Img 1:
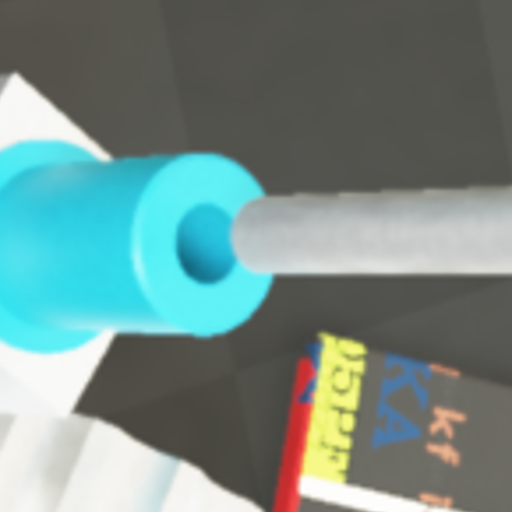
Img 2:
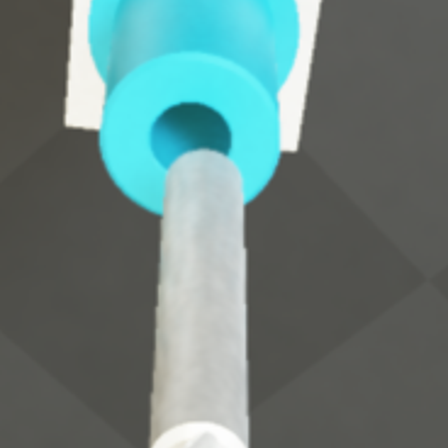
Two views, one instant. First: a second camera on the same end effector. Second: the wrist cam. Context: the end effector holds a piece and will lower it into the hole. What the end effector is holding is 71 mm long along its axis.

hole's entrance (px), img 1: (209, 243)
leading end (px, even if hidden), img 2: (203, 182)
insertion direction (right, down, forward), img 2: [-0.01, -0.61, 0.79]
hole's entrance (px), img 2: (190, 141)

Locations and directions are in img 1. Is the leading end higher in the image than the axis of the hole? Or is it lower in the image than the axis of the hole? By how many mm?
1 mm higher
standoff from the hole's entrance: 6 mm
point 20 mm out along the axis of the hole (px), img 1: (416, 240)
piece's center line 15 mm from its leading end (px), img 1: (417, 232)

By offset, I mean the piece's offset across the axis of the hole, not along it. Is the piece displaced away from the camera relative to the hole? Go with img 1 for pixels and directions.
No
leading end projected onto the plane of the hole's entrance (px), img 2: (204, 142)
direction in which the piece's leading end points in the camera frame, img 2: [-0.01, -0.61, 0.79]
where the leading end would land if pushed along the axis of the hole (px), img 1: (199, 236)
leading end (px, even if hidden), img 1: (256, 235)
